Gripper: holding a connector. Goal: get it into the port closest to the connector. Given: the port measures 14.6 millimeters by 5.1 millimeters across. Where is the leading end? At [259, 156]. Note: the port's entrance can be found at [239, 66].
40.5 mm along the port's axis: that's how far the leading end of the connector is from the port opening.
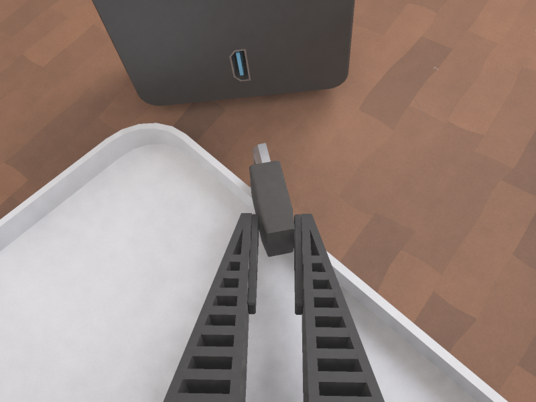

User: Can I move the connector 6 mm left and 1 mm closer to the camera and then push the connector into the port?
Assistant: No. Swing the connector's back end 9° left and 3° farther from the camera, pivoting on its leading end. Twist it 4° counterclockwise, as seen from its back end. Then make that move, and guide it straight in.
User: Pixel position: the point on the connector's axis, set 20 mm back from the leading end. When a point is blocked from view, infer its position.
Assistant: [271, 207]
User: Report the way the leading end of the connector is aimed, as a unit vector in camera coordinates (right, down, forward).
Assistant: [-0.20, -0.83, 0.52]
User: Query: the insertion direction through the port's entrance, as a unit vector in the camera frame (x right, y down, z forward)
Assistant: [-0.05, -0.87, 0.49]
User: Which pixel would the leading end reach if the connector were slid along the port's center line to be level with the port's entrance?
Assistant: [254, 67]
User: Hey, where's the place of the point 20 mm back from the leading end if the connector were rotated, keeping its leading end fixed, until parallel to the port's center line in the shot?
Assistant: [262, 209]
